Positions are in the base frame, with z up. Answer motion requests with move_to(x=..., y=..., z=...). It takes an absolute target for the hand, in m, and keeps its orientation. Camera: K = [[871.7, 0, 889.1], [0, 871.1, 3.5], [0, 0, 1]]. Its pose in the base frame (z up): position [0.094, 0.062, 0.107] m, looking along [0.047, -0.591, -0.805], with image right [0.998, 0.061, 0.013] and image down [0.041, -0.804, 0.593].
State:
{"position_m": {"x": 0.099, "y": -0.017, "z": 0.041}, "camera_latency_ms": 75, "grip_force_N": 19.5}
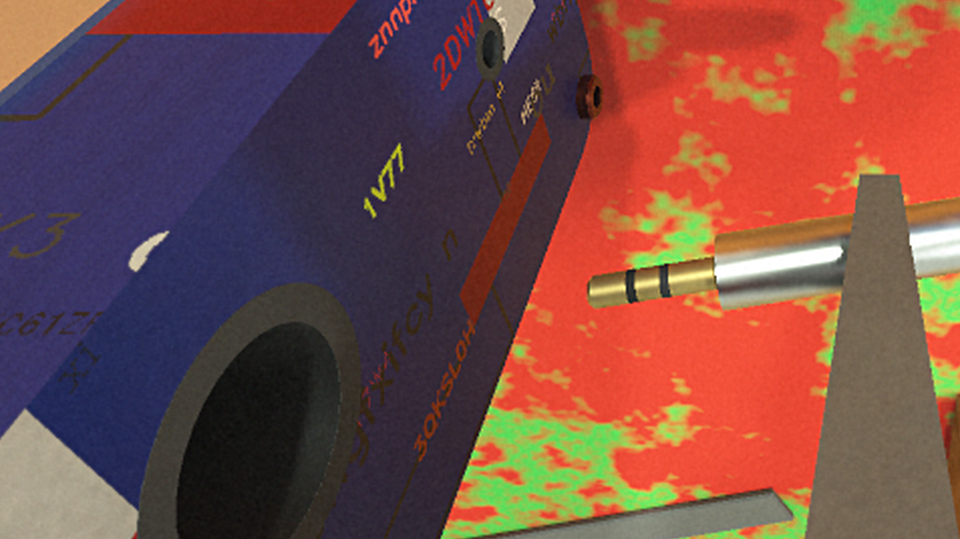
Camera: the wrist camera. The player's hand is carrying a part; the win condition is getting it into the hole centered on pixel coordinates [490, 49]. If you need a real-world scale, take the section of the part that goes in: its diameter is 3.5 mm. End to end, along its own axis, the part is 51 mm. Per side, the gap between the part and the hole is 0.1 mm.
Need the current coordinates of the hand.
{"x": 0.099, "y": -0.017, "z": 0.041}
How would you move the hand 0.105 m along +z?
move_to(x=0.099, y=-0.017, z=0.146)
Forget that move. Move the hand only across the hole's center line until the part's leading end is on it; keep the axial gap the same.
move_to(x=0.097, y=0.010, z=0.033)
